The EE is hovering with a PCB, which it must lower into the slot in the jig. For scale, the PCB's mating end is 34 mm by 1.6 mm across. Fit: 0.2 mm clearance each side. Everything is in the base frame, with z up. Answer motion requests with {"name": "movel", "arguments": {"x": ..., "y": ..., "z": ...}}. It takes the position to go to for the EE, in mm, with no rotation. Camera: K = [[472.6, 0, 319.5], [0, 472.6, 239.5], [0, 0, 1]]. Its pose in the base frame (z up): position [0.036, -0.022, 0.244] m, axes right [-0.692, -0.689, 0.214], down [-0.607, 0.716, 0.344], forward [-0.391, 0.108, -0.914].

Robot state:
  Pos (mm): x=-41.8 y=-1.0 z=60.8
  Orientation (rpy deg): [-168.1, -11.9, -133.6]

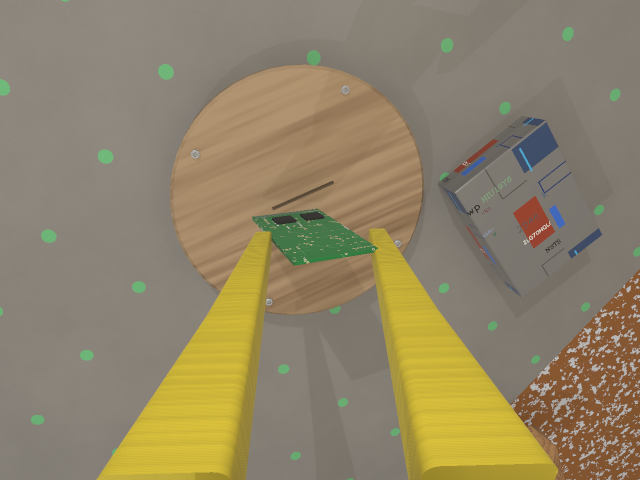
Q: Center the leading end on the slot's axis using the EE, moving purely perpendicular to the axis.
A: {"name": "movel", "arguments": {"x": -43.8, "y": -13.5, "z": 60.8}}
